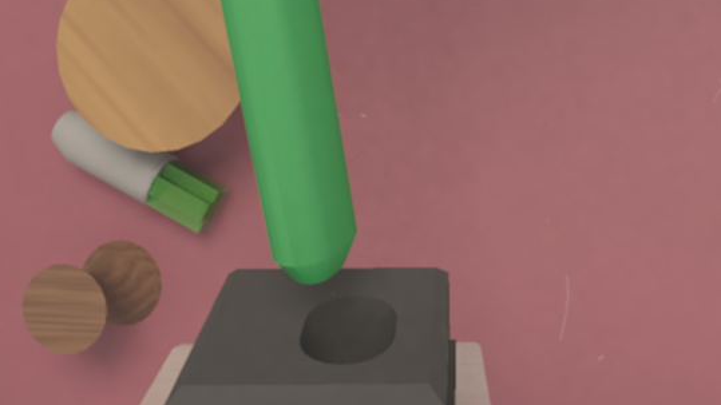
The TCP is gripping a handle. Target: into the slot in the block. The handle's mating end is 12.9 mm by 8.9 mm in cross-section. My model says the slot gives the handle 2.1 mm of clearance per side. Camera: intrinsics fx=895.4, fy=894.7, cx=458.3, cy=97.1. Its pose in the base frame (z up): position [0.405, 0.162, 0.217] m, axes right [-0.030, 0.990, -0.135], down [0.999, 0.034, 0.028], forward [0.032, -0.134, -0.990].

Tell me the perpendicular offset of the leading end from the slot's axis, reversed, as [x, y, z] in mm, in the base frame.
[-0.6, 2.9, -2.1]
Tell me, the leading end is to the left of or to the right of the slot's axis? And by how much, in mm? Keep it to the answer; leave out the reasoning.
Left, 3.4 mm
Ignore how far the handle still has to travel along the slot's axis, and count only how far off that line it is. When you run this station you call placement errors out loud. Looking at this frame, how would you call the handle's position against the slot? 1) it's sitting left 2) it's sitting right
1
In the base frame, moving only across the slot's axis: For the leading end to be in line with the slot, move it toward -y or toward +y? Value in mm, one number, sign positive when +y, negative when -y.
2.9
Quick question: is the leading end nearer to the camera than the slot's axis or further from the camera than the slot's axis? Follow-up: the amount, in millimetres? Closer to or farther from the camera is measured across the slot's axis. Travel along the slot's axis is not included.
Nearer, 1.2 mm
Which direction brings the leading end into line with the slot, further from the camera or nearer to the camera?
Further
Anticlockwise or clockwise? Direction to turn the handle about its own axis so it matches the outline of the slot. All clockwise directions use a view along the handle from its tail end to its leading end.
Anticlockwise
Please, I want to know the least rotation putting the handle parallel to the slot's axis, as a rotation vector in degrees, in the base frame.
[-2, -1, -6]
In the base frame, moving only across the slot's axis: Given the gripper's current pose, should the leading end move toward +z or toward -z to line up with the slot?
-z
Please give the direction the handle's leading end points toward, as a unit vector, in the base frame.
[0.95, 0.10, -0.30]
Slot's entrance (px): (349, 328)
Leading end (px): (320, 269)
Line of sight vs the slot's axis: 58°
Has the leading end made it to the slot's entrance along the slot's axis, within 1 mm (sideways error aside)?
No
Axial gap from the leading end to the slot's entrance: 10.3 mm
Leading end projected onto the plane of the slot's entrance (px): (324, 335)
